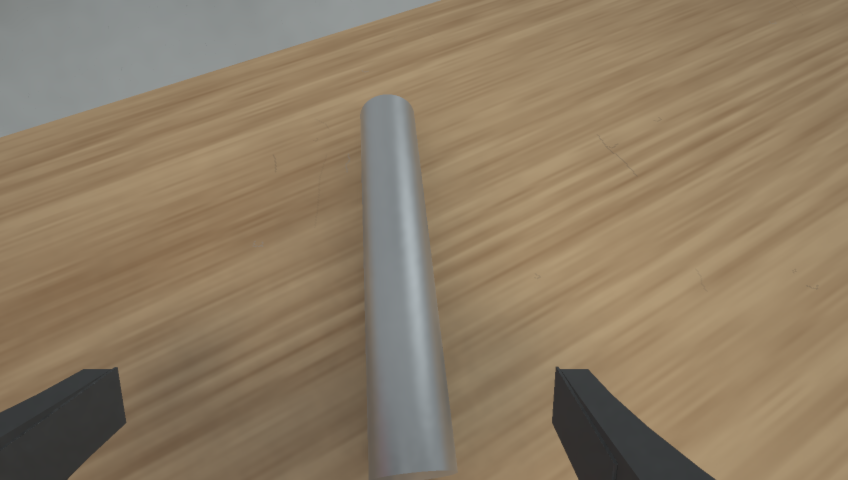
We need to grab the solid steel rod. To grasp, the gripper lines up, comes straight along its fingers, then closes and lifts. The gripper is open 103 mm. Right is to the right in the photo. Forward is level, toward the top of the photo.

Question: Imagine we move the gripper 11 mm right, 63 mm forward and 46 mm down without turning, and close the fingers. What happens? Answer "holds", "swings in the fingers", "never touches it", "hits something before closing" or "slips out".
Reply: slips out
